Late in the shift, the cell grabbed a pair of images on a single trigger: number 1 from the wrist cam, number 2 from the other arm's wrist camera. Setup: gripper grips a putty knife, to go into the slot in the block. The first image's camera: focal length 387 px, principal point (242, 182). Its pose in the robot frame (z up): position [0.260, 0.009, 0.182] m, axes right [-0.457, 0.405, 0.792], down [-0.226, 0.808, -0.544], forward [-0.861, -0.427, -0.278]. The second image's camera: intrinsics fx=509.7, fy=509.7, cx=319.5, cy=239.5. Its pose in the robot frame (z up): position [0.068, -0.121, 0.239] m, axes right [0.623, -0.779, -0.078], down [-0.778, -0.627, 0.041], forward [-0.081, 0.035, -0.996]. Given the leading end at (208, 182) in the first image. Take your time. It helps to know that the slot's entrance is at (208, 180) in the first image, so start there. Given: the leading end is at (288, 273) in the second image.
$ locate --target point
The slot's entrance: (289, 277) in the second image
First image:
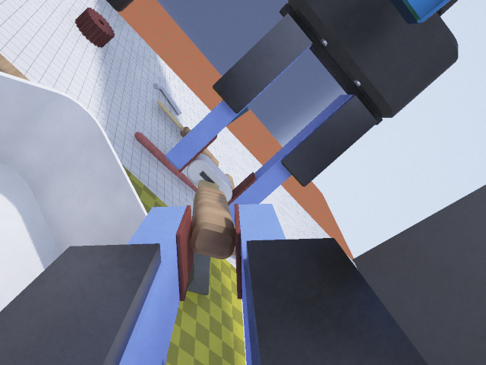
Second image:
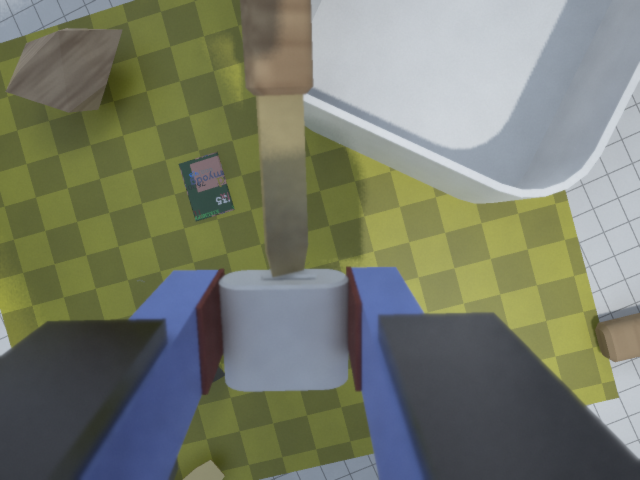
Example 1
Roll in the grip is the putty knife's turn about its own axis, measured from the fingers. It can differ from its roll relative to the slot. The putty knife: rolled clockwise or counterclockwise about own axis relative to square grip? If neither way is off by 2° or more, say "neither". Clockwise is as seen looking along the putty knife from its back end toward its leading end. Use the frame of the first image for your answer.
clockwise
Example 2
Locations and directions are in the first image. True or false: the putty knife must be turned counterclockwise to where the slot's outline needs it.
False
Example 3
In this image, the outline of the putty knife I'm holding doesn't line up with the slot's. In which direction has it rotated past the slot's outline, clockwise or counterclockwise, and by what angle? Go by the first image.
Counterclockwise, 29.8°.
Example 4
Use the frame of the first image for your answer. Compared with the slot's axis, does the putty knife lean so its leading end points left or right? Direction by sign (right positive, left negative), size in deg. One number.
-2.5
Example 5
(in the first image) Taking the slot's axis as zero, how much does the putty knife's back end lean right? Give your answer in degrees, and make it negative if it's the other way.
+2.5
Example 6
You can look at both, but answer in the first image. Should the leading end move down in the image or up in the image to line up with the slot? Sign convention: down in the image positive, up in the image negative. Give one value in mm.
-1
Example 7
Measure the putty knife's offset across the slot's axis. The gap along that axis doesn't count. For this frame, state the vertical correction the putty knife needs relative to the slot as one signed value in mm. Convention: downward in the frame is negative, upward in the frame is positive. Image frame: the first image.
+1 mm
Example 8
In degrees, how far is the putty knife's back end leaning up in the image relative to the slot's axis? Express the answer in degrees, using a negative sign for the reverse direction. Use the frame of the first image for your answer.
+1.2
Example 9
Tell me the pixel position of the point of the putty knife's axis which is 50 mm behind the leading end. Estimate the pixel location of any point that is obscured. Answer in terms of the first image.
(209, 198)
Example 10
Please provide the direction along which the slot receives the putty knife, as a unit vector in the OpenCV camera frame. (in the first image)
[-0.06, -0.20, 0.98]
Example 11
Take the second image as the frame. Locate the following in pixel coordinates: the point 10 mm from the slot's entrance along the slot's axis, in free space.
(288, 244)
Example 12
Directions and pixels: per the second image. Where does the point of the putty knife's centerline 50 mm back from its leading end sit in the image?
(280, 97)
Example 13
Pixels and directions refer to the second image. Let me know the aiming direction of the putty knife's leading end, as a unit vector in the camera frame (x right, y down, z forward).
[0.02, 0.96, 0.29]
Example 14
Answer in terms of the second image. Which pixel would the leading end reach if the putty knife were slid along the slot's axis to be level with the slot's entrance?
(288, 276)
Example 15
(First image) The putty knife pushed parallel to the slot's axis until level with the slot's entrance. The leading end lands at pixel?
(208, 181)
